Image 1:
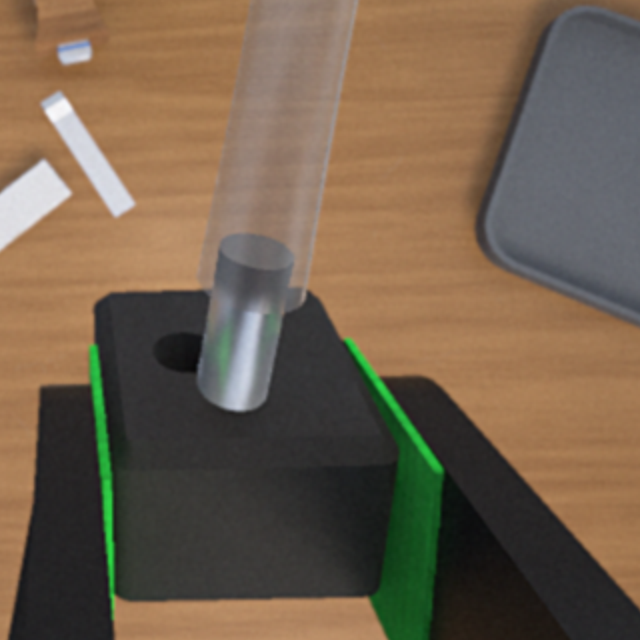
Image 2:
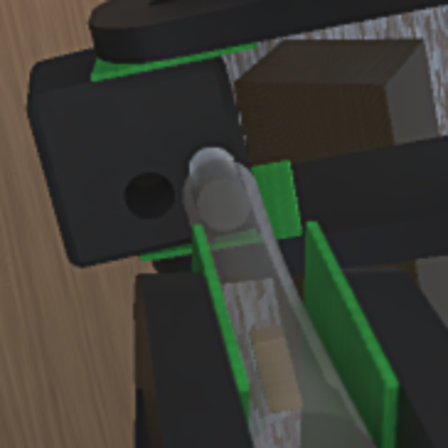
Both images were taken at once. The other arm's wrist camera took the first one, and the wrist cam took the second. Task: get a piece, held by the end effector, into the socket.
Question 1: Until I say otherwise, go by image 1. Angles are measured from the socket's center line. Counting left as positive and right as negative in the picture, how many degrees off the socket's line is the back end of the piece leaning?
-6.2°

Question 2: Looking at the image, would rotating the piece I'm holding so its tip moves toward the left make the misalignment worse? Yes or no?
Yes

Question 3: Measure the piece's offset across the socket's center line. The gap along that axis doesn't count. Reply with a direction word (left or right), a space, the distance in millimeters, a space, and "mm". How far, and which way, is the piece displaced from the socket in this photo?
right 3.9 mm

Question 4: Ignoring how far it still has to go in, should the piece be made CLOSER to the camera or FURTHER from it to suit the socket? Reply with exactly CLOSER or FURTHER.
FURTHER

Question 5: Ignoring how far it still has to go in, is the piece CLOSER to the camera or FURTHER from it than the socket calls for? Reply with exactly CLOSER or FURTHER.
CLOSER

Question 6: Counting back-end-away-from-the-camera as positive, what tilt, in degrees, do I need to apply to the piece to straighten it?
-2.0 degrees
